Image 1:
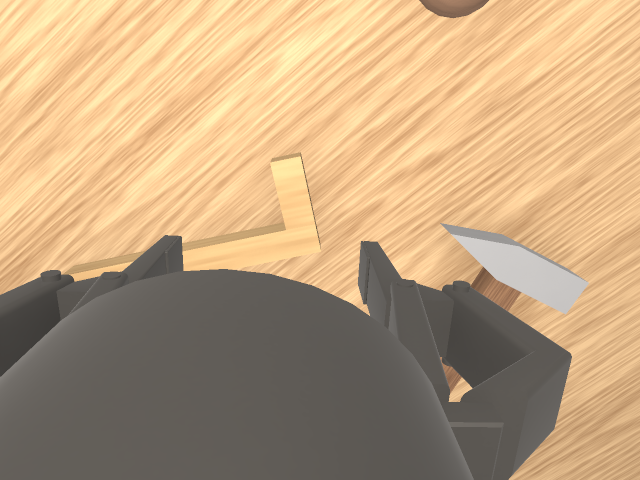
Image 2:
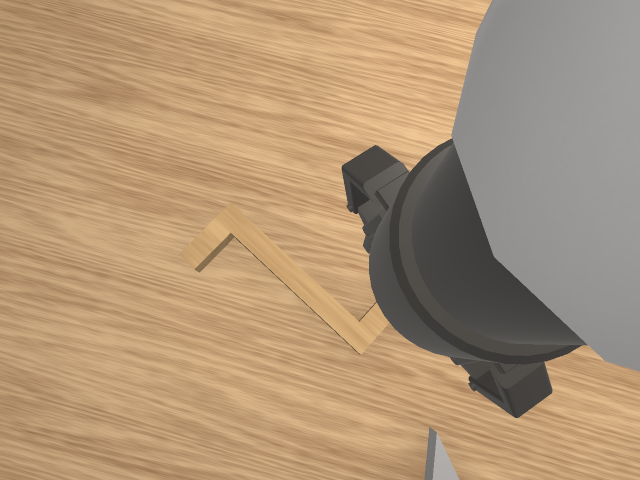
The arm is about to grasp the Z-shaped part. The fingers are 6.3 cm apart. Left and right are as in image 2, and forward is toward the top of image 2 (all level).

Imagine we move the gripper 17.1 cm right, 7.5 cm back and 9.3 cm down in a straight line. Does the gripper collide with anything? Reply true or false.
false
